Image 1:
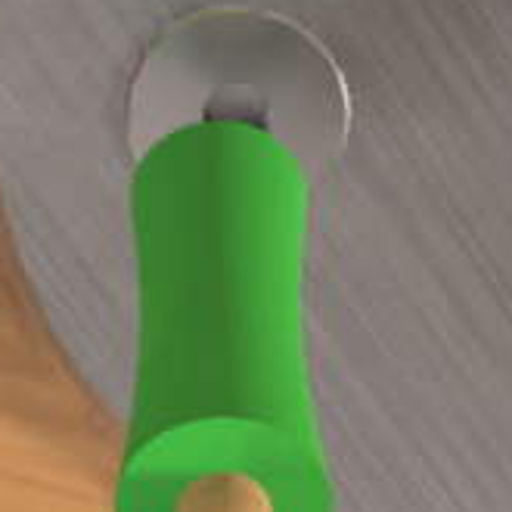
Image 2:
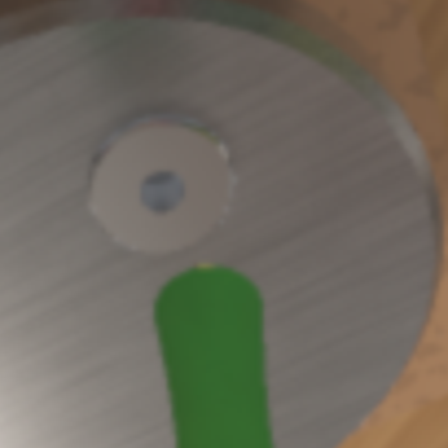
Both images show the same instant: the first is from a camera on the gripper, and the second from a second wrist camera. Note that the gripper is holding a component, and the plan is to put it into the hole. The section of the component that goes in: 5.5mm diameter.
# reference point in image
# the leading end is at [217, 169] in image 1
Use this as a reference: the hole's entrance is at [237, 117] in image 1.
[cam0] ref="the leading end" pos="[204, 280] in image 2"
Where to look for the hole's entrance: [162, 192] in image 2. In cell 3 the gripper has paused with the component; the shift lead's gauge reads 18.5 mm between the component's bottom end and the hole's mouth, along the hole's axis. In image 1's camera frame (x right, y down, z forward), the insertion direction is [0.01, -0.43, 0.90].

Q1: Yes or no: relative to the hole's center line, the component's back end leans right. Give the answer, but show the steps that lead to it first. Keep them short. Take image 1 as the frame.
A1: Leading end at [217, 169]
30 mm back along its center line: [220, 361]
If it were straight, that would be at [210, 324]
The difference has a component of 11.4 px right
At about 14.39 px/mm, that's 11.4 / 14.39 = 0.8 mm
Its back end leans asin(0.8 / 30) = 2° that way, so its leading end points left
Final answer: Yes
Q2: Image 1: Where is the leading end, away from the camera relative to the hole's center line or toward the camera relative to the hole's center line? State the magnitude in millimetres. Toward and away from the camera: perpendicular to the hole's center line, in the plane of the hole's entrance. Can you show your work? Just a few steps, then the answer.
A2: Image 1: leading end at [217, 169], hole at [237, 117]
Image 2: leading end at [204, 280], hole at [162, 192]
Let g be the gap along the axis, d the offset away from image 1's camera, and s the offset to the right in image 1
s ≈ -1.5 mm
In image 1 it looks 4.2 mm out along the axis: 0.33 g + 0.94 d + 0.01 s = 4.2
In image 2 it looks 10.9 mm out along the axis: 0.62 g - 0.29 d + 0.73 s = 10.9
Solving: g = 18.4 mm, d = -2.0 mm
Final answer: 2.0 mm toward
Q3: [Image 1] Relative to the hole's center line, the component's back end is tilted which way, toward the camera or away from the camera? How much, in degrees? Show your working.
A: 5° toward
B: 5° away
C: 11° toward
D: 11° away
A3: If it were straight, the component would be seen about 21° from end-on
It's seen about 26° from end-on
Its back end leans 26 - 21 = 5° away from the camera, so its leading end points toward the camera
Final answer: B
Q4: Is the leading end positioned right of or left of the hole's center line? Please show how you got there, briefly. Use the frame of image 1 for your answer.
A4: Leading end at [217, 169], hole at [237, 117]
Gap along the axis ≈ 18.5 mm
Pushed straight in, it lands at [220, 94]
Its miss has a component of 17.5 px left
Scale that way ≈ 11.4 px/mm
Offset = 17.5 / 11.4 = 1.5 mm
Final answer: Left
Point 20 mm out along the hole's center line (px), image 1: [235, 200]
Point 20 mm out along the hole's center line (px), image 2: [189, 297]
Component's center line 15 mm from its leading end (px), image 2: [215, 368]
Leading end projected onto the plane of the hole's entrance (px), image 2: [179, 182]
